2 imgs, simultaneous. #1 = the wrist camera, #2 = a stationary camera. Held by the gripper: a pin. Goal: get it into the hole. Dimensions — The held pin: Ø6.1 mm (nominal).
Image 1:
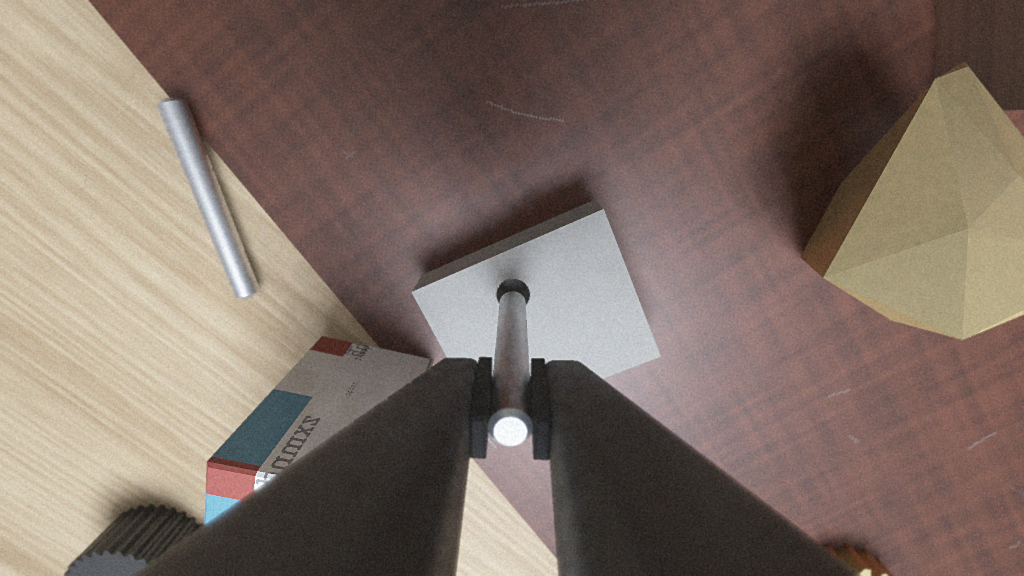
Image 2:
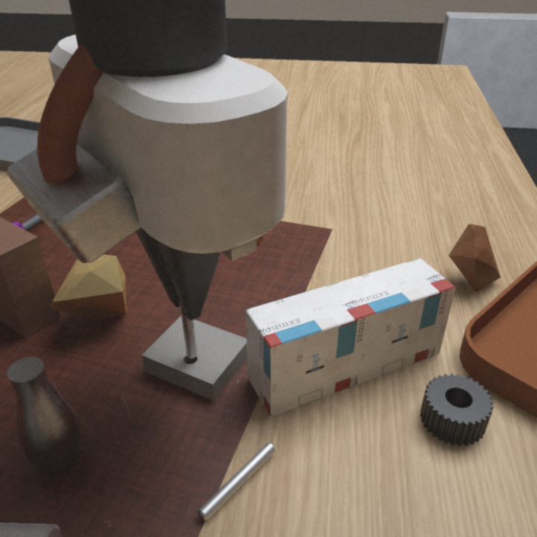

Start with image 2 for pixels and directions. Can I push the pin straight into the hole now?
Not yet. Shift the pin 1 mm to the left. Then push it straight in.
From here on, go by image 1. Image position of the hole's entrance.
(513, 294)
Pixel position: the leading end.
(512, 302)
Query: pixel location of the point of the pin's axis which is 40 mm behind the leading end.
(510, 396)
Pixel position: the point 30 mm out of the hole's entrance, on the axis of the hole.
(512, 353)
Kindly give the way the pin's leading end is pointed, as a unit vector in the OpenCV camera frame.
[0.01, -0.31, 0.95]
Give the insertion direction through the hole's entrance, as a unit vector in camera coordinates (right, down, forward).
[0.01, -0.32, 0.95]
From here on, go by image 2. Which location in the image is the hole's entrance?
(190, 358)
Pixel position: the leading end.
(192, 355)
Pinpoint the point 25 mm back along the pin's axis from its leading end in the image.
(187, 322)
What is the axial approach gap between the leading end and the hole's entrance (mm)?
2 mm
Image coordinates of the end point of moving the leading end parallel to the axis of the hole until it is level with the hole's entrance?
(192, 358)
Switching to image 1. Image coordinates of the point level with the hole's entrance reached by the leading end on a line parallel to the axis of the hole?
(512, 299)
